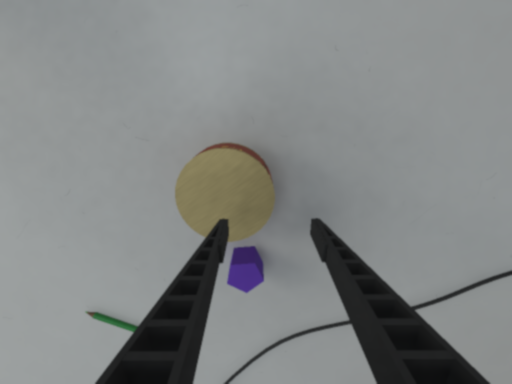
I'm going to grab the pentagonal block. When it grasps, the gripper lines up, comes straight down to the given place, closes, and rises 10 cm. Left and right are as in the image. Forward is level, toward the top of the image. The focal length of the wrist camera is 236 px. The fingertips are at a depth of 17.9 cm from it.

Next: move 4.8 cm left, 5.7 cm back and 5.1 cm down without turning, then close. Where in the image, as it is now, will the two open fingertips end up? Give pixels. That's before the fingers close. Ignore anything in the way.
(190, 252) and (249, 252)

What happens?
A finger hits the pentagonal block on the way in.
